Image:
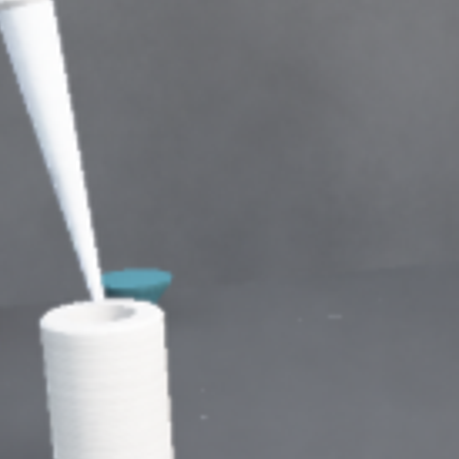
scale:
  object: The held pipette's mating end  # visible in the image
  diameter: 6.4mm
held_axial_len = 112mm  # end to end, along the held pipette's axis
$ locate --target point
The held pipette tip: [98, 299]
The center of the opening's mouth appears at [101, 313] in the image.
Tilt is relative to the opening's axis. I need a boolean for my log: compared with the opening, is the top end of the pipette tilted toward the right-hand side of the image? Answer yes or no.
no
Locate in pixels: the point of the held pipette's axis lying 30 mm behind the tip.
[33, 46]
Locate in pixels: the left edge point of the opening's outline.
[65, 316]
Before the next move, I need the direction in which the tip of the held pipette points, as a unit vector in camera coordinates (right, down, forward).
[0.19, 0.91, 0.37]
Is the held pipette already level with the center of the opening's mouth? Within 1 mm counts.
yes
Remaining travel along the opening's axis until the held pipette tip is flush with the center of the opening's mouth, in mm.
0.8 mm
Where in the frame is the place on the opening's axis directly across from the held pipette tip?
[101, 307]
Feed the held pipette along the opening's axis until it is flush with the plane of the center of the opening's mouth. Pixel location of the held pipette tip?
[98, 305]
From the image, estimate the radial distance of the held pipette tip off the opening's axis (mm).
4.3 mm
